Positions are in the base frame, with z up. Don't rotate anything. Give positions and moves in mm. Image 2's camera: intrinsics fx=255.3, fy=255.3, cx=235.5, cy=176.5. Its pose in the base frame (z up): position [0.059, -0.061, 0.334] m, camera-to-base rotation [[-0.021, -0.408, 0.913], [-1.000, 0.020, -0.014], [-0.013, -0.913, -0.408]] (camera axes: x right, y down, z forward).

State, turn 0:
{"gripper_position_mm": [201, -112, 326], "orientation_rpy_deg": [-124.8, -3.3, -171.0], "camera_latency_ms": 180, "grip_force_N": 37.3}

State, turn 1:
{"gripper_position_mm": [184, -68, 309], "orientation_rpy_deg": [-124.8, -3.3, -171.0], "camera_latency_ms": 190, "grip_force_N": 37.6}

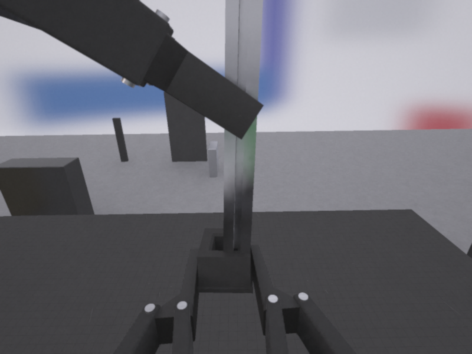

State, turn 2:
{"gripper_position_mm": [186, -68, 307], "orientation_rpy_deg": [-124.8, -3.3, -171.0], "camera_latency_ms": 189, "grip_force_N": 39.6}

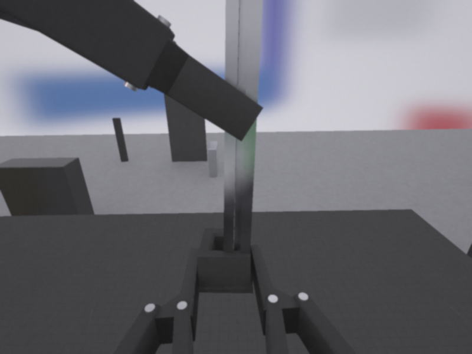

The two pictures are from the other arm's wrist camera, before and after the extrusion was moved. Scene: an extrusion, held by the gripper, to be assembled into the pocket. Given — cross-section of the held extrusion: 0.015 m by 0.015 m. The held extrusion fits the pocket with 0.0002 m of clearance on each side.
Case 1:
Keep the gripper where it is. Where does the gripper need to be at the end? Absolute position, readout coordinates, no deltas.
[186, -68, 307]
